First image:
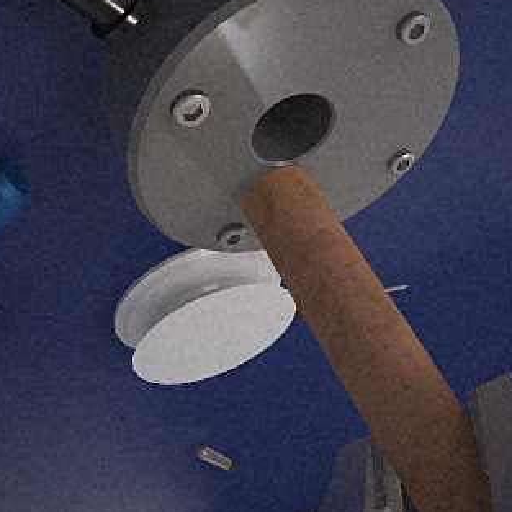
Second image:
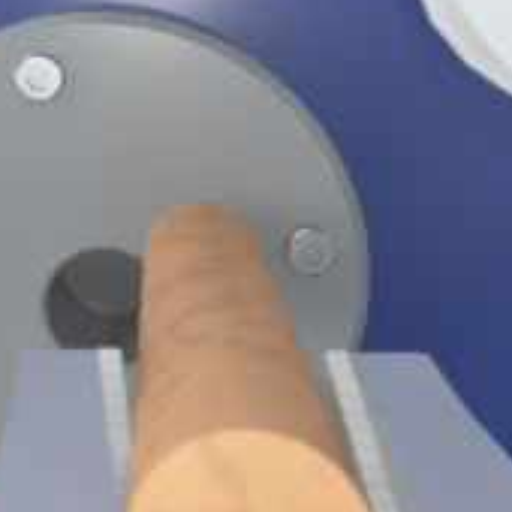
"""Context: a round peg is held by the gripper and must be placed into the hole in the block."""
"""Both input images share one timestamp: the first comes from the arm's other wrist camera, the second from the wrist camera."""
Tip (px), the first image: [275, 193]
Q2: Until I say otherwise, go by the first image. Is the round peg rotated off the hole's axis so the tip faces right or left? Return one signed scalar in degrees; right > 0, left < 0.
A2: -1
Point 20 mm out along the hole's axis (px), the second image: [98, 365]
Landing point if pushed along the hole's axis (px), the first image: [272, 188]
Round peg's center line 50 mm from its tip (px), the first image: [405, 401]
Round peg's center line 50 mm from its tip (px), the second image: [223, 389]
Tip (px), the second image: [202, 257]
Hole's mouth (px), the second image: [106, 310]
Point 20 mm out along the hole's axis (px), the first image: [344, 204]
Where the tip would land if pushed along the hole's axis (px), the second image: [201, 254]
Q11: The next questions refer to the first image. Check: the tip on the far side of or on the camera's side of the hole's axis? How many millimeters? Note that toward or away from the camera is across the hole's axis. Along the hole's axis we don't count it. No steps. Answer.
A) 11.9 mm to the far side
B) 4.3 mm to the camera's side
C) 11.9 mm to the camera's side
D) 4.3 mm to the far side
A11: A
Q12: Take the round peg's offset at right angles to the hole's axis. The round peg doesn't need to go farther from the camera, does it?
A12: No, it doesn't.
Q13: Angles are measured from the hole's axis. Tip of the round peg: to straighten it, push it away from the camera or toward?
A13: Away
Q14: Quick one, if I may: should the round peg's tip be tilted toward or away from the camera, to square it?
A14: Away
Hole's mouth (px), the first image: [293, 131]
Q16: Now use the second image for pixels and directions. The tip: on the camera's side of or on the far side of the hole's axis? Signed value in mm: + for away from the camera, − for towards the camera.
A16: -8.4
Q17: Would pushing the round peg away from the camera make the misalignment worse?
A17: No
